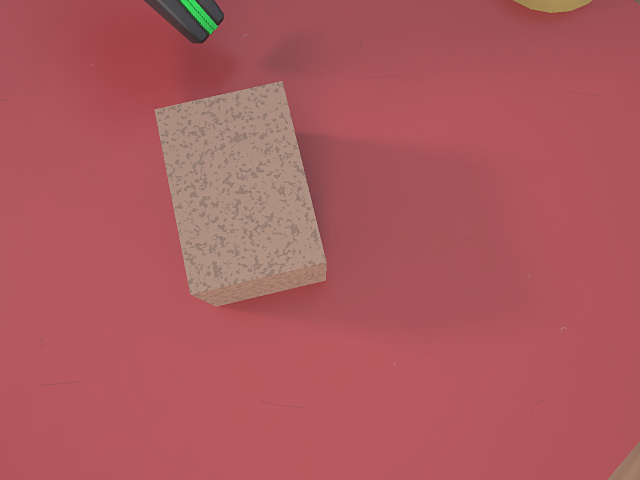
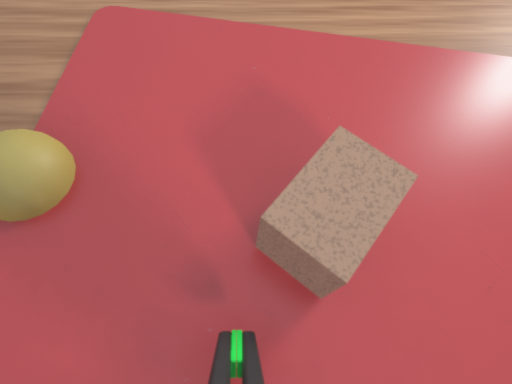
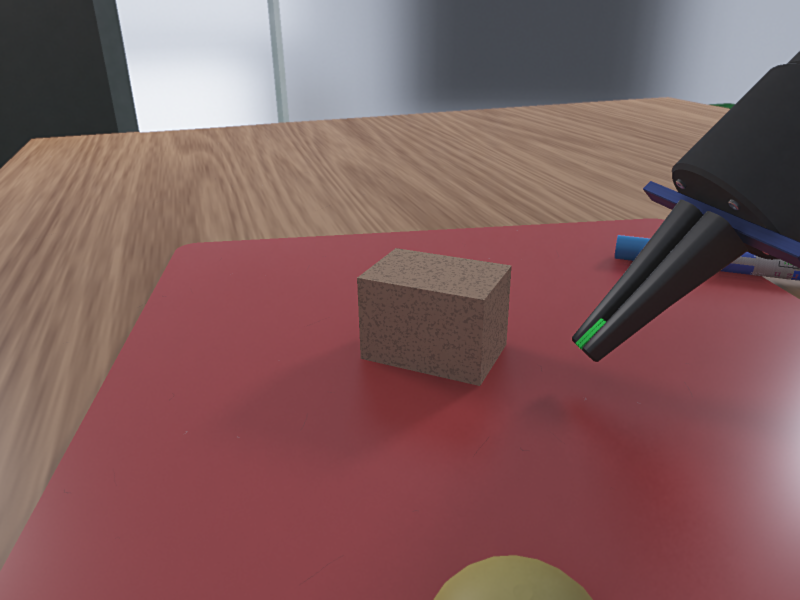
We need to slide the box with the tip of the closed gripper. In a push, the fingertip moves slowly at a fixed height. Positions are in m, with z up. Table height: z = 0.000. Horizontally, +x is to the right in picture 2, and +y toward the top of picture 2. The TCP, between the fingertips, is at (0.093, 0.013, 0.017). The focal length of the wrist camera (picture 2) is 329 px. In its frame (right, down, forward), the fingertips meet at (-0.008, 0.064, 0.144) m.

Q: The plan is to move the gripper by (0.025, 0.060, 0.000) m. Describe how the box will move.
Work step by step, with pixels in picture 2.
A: The push goes from (236, 337) to (288, 212).
In picture 2, it goes mostly up.
The center of mass is at (330, 214). Projected to the push's height, it's at (327, 217).
The push's line passes left of the center of mass.
Pushing up, left of the center of mass, turns it clockwise.
Answer: It slides, and turns clockwise by about 20° (seen from above).

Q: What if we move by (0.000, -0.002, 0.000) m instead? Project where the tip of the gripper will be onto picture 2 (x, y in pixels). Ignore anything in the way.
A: (236, 341)

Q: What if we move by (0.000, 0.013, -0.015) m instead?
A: (237, 310)
